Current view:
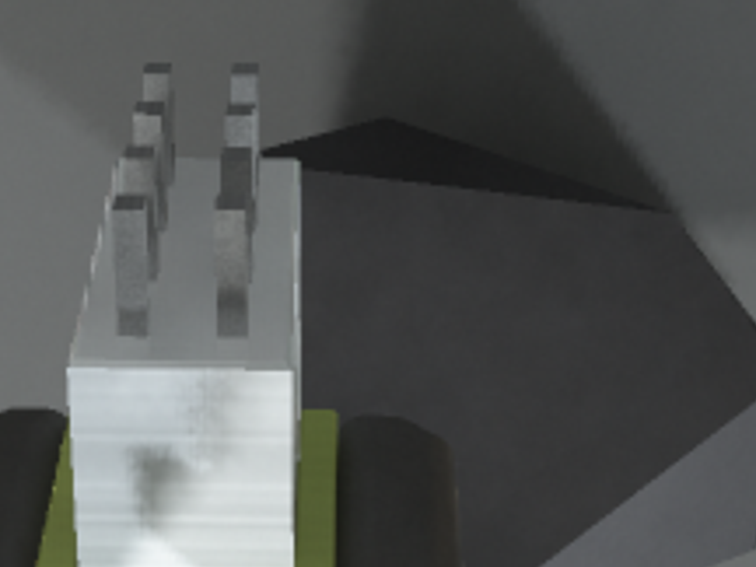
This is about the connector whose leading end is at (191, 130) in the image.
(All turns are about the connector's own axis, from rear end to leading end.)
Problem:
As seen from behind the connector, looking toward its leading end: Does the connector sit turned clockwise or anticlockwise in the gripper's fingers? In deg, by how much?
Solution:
Clockwise, 1°
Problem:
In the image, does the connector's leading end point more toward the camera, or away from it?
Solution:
Toward
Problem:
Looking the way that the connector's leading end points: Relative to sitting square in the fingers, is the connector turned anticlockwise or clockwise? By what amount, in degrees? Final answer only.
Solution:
Clockwise, 1°
